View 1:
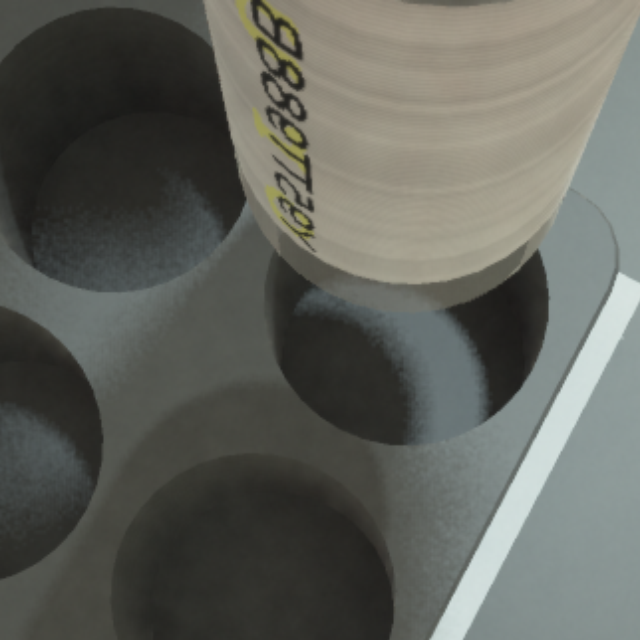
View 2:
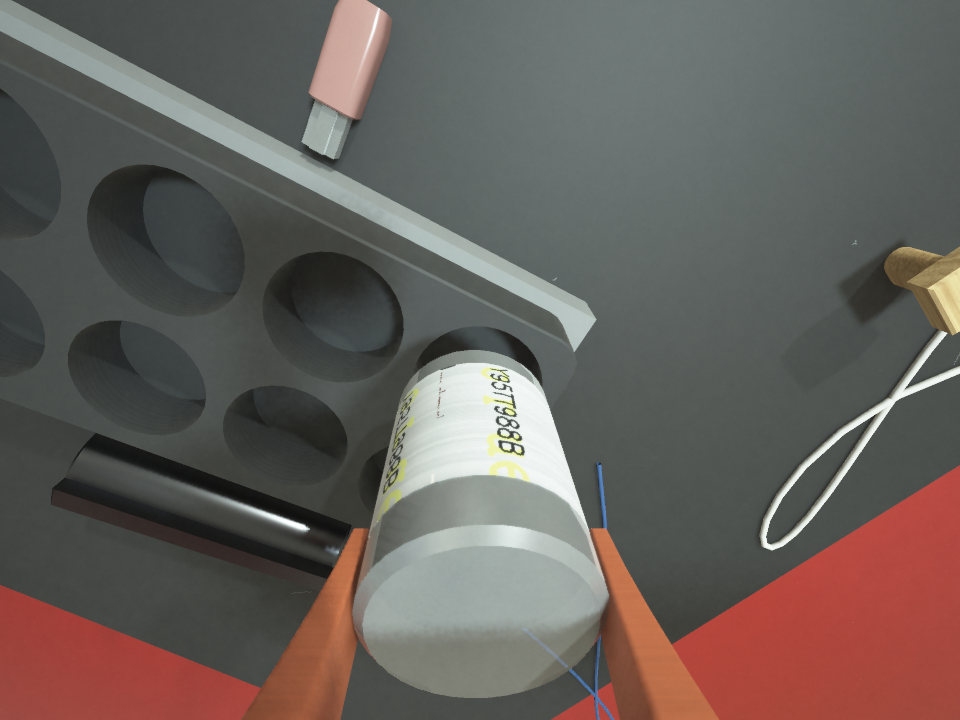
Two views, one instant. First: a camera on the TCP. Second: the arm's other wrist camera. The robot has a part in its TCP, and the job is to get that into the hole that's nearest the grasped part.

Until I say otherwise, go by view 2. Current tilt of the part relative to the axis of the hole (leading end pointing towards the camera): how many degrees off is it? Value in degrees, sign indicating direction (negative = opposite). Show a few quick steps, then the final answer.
If it were straight, the part would be seen about 33° from end-on
It's seen about 33° from end-on
Its tail end leans 33 - 33 = 0°
Answer: 0
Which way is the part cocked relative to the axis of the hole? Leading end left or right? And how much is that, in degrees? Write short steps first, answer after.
Leading end at x=473, y=413
50 mm back along its center line: x=479, y=558
If it were straight, that would be at x=469, y=559
The difference has a component of 9.8 px right
At about 5.28 px/mm, that's 9.8 / 5.28 = 1.9 mm
Its tail end leans asin(1.9 / 50) = 2° that way, so its leading end points left
Answer: left, 2°
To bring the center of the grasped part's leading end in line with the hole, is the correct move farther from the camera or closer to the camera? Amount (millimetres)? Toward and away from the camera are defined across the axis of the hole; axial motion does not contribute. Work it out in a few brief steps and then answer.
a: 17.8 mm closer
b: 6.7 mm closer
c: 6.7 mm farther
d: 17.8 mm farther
View 2: leading end at x=473, y=413, hole at x=477, y=386
View 1: leading end at x=403, y=155, hole at x=406, y=302
Let g be the gap along the axis, d the offset away from view 2's camera, and s the offset to the right in view 2
s ≈ -1.1 mm
In view 2 it looks 7.8 mm out along the axis: 0.5 g + 0.87 d + 0.01 s = 7.8
In view 1 it looks 17.2 mm out along the axis: 0.41 g - 0.91 d + 0.03 s = 17.2
Solving: g = 27.2 mm, d = -6.7 mm
Answer: c
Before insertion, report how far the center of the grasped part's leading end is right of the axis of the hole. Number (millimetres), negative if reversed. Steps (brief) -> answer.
Leading end at x=473, y=413, hole at x=477, y=386
Gap along the axis ≈ 27.2 mm
Pushed straight in, it lands at x=474, y=369
Its miss has a component of 3.3 px left
Scale that way ≈ 2.91 px/mm
Offset = 3.3 / 2.91 = 1.1 mm
Answer: -1.1
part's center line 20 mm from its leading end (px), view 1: x=414, y=38
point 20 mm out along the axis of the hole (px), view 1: x=410, y=236
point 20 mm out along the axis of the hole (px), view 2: x=477, y=418
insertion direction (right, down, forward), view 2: [0.00, -0.45, 0.90]
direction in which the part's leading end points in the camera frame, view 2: [-0.04, -0.44, 0.90]
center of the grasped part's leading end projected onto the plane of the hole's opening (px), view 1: x=399, y=261
